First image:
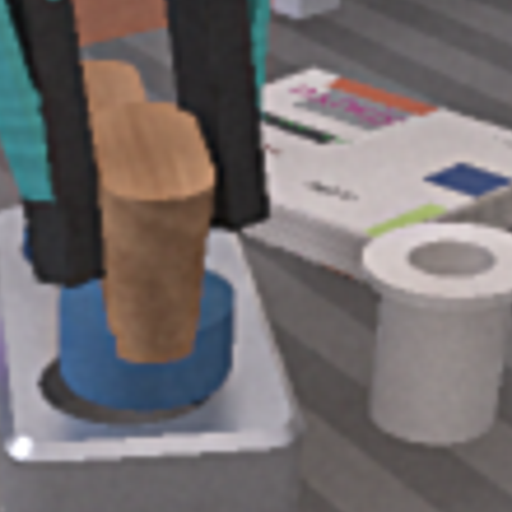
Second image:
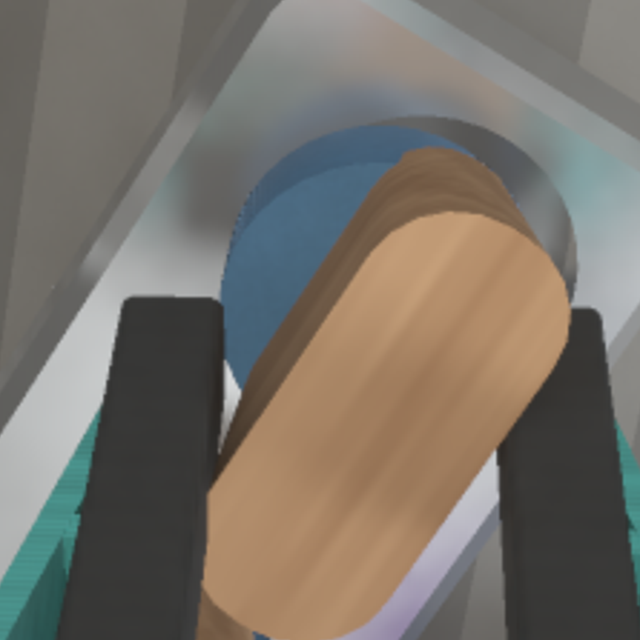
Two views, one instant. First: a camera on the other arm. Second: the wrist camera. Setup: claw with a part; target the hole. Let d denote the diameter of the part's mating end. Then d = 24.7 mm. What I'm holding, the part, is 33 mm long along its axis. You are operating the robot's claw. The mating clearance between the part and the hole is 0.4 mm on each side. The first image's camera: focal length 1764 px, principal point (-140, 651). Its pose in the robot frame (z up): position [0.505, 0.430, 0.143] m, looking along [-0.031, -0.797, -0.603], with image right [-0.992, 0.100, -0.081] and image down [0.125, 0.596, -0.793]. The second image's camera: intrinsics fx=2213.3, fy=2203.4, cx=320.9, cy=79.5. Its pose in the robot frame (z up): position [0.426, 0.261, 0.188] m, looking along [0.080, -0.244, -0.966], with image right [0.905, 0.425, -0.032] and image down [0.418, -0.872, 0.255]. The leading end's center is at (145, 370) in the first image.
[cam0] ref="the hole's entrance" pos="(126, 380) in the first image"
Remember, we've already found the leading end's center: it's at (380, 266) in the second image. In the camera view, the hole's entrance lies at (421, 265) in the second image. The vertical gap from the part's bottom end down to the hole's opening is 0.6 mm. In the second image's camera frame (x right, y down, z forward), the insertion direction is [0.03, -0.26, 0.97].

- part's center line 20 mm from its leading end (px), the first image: (147, 241)
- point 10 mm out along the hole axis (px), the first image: (127, 317)
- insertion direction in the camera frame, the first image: [0.08, 0.79, 0.60]
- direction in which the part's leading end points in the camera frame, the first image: [0.08, 0.79, 0.60]
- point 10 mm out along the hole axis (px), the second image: (422, 308)
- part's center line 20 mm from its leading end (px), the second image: (378, 358)
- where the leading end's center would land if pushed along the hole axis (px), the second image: (380, 263)
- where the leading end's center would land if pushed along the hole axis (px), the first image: (145, 373)
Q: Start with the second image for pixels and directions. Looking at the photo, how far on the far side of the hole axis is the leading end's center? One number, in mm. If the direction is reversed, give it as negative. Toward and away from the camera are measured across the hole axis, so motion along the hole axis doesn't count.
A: -0.1
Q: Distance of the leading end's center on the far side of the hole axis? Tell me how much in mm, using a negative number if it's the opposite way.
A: -0.1
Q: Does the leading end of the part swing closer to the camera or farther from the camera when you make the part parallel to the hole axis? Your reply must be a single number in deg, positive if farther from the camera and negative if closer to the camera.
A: 0
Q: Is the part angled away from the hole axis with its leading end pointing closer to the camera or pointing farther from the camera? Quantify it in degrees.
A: 0°
